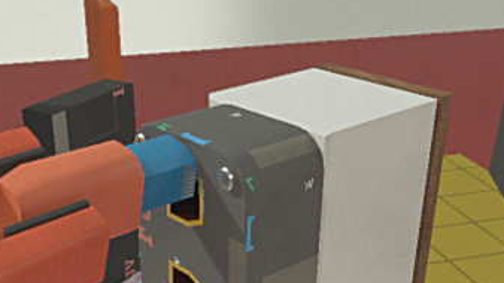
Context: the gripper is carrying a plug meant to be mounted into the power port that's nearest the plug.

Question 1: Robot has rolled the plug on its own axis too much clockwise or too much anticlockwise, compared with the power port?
clockwise

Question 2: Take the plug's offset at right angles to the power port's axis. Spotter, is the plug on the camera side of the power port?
Yes

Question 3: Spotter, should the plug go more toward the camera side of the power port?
No

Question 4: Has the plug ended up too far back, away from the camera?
No

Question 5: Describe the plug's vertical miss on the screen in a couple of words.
Too far up

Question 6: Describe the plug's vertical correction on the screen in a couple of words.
Move it down
